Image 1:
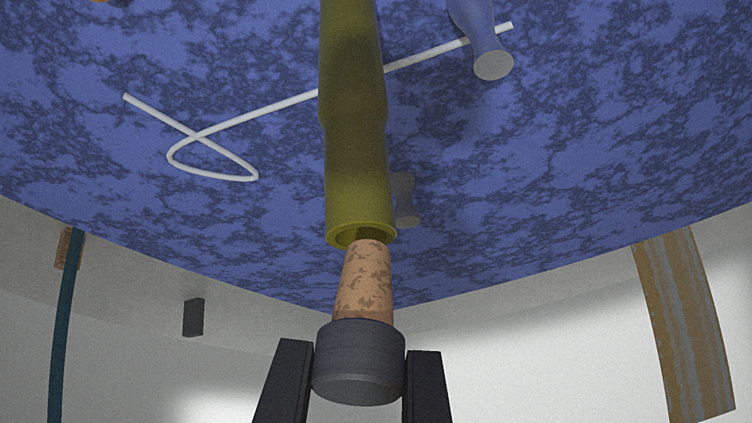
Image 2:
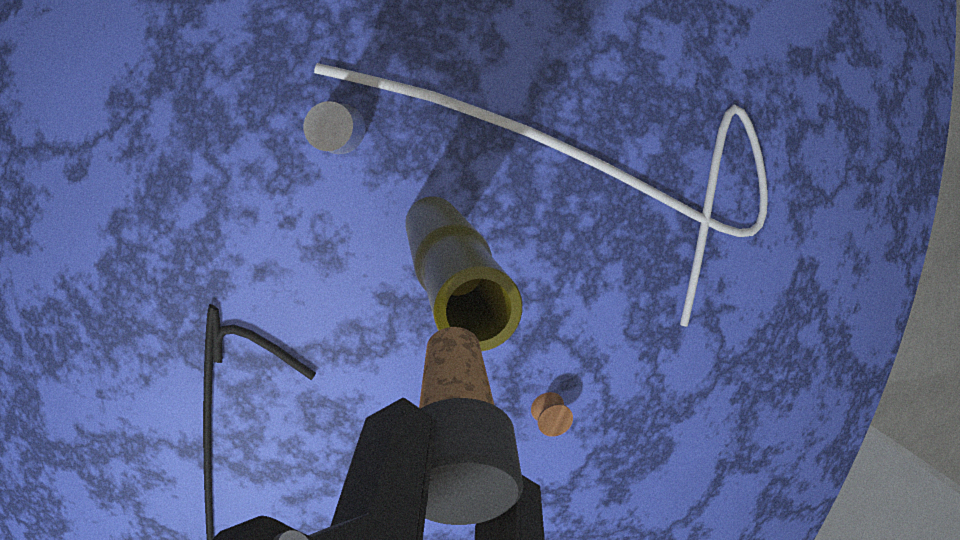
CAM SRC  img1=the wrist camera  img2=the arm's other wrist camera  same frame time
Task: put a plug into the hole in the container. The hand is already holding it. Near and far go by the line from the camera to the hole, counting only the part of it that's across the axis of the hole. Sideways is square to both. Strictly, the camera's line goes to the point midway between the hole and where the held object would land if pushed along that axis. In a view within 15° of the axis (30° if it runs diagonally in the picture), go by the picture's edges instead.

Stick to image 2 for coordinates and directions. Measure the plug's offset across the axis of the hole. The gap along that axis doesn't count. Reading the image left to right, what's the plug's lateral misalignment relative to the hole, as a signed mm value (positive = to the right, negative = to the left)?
-9 mm
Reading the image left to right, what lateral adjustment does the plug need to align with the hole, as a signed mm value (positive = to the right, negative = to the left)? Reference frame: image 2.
+9 mm
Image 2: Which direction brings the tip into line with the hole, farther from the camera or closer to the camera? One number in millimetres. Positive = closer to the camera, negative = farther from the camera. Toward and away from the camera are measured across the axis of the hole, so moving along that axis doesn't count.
+3
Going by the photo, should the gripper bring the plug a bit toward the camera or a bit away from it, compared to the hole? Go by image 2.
A bit toward the camera, 3 mm.
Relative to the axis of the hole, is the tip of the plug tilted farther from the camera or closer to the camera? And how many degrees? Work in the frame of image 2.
14 degrees closer
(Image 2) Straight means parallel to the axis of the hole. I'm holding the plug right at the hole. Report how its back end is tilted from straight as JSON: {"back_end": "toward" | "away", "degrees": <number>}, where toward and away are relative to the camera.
{"back_end": "away", "degrees": 14}
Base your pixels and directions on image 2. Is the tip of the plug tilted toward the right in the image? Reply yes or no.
yes
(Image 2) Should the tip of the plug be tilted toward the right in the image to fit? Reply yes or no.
no
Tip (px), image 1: x=368, y=253
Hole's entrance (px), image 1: x=361, y=238
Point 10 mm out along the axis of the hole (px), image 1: x=363, y=268
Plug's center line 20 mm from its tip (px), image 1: x=363, y=316
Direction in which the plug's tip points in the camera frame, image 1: [0.06, -0.72, 0.69]
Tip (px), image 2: x=453, y=348
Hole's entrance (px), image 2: x=479, y=310
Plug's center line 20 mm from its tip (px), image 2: x=456, y=411
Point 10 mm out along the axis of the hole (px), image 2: x=486, y=324
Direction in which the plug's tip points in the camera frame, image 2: [-0.08, -0.52, 0.85]
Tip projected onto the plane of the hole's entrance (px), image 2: x=448, y=334
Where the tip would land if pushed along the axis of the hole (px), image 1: x=366, y=224
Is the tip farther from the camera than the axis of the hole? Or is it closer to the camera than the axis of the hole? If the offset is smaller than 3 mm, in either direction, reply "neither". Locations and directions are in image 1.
Closer
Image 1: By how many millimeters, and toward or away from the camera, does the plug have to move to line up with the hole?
9 mm away from the camera.
